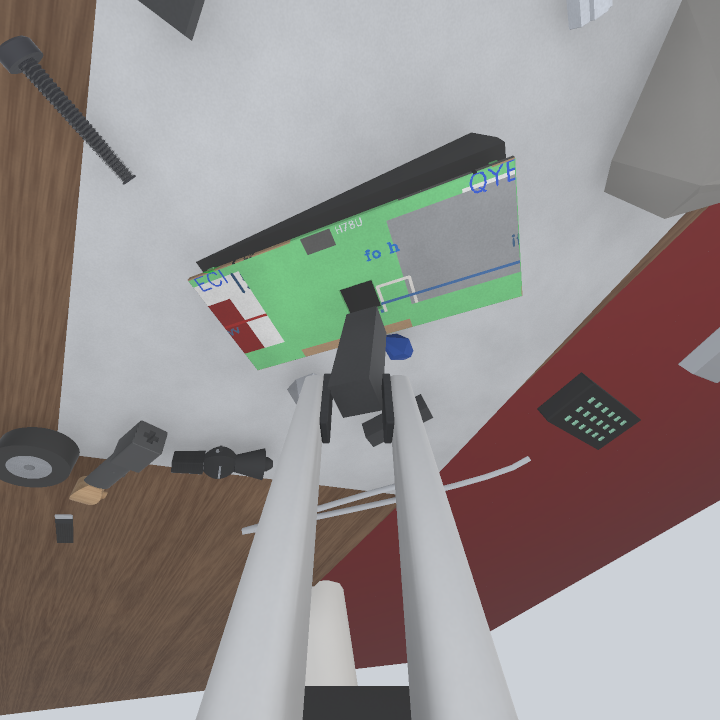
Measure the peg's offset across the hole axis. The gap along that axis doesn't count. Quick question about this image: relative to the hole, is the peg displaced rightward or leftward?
It's displaced rightward.

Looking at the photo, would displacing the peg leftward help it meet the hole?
Yes

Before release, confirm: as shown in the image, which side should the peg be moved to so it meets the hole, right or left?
Left

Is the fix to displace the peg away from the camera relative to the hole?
No

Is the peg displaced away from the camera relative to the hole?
Yes

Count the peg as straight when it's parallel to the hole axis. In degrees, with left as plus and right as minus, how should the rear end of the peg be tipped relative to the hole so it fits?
-5°

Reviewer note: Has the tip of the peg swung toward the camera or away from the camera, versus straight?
The tip has swung 7° away from the camera.

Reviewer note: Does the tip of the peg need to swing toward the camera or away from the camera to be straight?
The tip needs to swing 7° toward the camera.

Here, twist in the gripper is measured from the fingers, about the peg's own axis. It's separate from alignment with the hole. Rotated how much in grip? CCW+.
+20°
